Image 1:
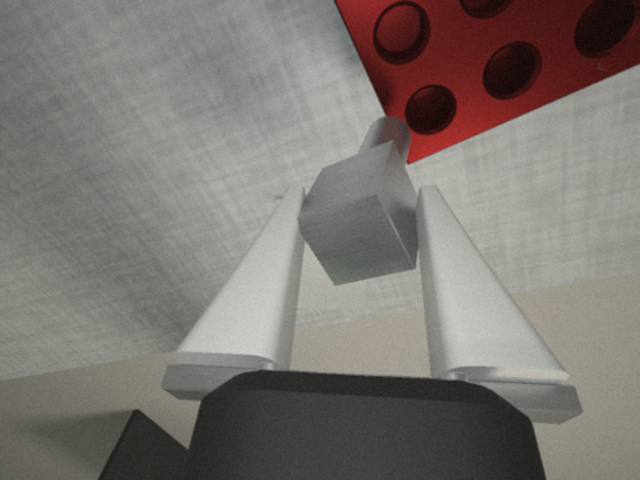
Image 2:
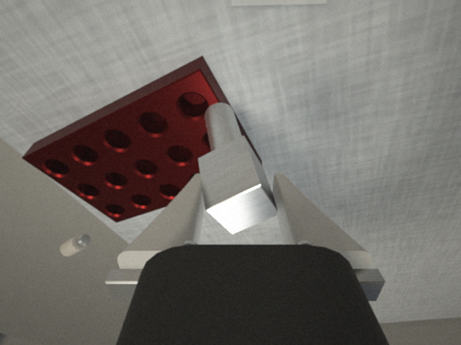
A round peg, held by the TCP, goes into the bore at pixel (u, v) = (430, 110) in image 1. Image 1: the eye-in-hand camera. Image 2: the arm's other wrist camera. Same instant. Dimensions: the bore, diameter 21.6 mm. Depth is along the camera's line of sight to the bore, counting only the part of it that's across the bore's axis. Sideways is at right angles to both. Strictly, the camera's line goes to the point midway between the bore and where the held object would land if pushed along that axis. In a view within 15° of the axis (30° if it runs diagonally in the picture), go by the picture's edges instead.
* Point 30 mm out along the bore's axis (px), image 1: [440, 133]
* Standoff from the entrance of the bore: 20.2 mm
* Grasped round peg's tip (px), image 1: [388, 137]
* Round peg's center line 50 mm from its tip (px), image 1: [371, 189]
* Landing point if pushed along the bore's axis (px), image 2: [220, 100]
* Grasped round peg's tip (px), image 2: [219, 115]
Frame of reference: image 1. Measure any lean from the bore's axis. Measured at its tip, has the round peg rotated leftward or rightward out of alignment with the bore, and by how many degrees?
Rightward, 10°
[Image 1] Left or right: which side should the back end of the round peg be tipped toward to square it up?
Right
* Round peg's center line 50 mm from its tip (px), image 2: [232, 164]
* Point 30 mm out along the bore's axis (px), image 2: [188, 130]
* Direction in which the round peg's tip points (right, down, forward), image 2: [-0.18, -0.71, 0.68]
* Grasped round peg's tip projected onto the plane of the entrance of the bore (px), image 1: [386, 122]
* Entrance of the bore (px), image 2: [192, 106]
